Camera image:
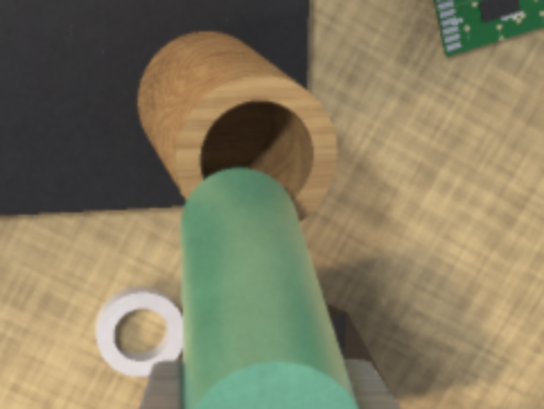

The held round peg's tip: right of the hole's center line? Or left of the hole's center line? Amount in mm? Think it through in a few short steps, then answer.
Tip at (238, 225), hole at (257, 158)
Gap along the axis ≈ 7.6 mm
Pushed straight in, it lands at (231, 214)
Its miss has a component of 24.3 px left
Scale that way ≈ 5.13 px/mm
Offset = 24.3 / 5.13 = 4.7 mm
Answer: Left, 4.7 mm
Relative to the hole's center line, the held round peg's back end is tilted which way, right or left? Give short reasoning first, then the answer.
Tip at (238, 225)
50 mm back along its center line: (253, 314)
If it were straight, that would be at (299, 311)
The difference has a component of 44.8 px left
At about 6.38 px/mm, that's 44.8 / 6.38 = 7.0 mm
Its back end leans asin(7.0 / 50) = 8° that way, so its tip points right
Answer: Left
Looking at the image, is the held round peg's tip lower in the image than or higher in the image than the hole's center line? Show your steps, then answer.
Tip at (238, 225), hole at (257, 158)
Gap along the axis ≈ 7.6 mm
Pushed straight in, it lands at (231, 214)
Its miss has a component of 55.9 px down in the image
Scale that way ≈ 5.1 px/mm
Offset = 55.9 / 5.1 = 11.0 mm
Answer: Lower
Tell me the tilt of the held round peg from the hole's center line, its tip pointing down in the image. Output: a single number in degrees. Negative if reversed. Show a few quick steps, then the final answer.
Tip at (238, 225)
50 mm back along its center line: (253, 314)
If it were straight, that would be at (299, 311)
The difference has a component of 2.2 px down in the image
At about 6.15 px/mm, that's 2.2 / 6.15 = 0.4 mm
Its back end leans asin(0.4 / 50) = 0° that way
Answer: 0
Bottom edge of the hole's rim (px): (255, 214)
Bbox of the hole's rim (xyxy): [200, 100, 313, 214]
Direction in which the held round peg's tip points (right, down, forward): [0.00, -0.36, 0.93]
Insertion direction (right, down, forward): [-0.14, -0.35, 0.93]
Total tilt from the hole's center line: 8 degrees
